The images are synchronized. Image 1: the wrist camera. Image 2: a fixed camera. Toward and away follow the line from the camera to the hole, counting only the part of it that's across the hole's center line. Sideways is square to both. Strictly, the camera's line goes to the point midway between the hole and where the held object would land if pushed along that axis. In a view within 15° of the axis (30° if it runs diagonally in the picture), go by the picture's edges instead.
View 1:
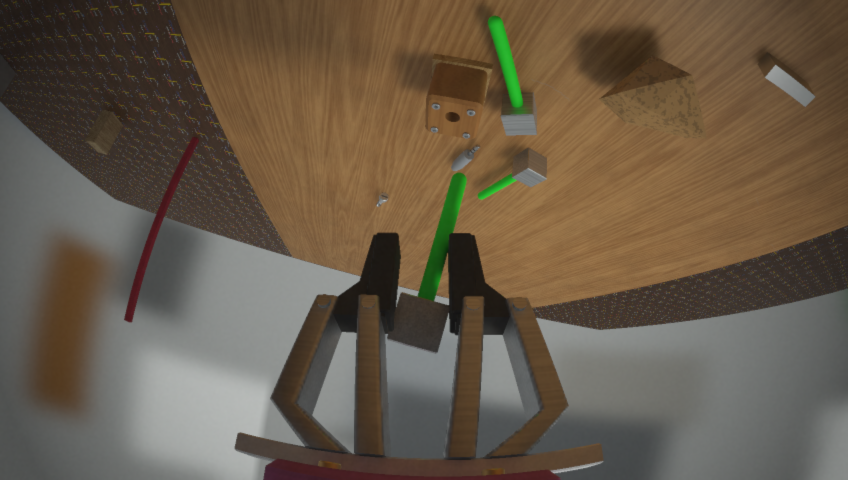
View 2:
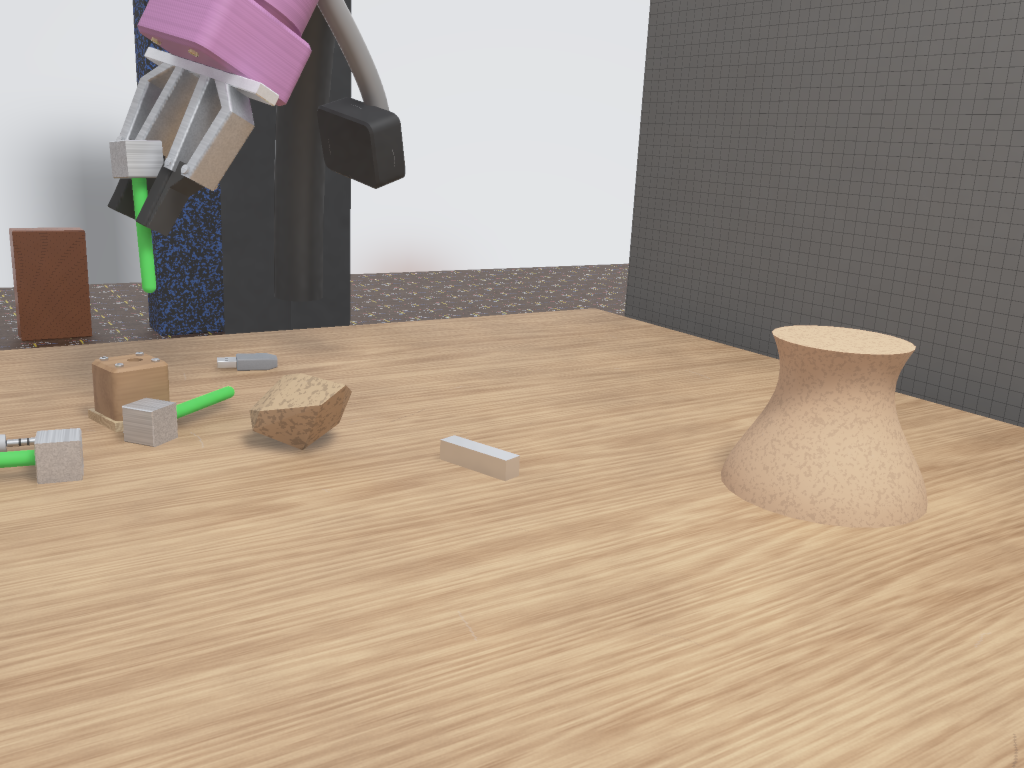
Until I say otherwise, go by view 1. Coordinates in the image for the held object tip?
(460, 173)

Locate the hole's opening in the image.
(452, 117)

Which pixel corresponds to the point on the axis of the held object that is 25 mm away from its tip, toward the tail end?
(446, 224)

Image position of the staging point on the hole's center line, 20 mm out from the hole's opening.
(446, 147)

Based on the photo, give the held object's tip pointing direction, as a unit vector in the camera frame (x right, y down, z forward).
[0.27, -0.91, 0.31]

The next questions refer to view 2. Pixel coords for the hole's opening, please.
(134, 359)

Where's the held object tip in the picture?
(149, 292)

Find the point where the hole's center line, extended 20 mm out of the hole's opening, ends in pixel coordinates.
(132, 322)

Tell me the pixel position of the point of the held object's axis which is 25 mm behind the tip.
(145, 243)

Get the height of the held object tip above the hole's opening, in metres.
0.036

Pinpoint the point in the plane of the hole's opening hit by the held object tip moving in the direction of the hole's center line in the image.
(153, 361)

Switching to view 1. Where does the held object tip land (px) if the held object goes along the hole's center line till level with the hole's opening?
(471, 113)

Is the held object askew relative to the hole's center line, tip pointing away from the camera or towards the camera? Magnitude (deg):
0°

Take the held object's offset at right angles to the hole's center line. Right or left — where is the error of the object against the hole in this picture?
Right

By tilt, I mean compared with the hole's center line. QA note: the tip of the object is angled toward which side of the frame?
Right

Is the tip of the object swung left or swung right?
It's swung right.

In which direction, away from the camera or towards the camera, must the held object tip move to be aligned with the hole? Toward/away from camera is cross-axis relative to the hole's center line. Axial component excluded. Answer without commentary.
Away
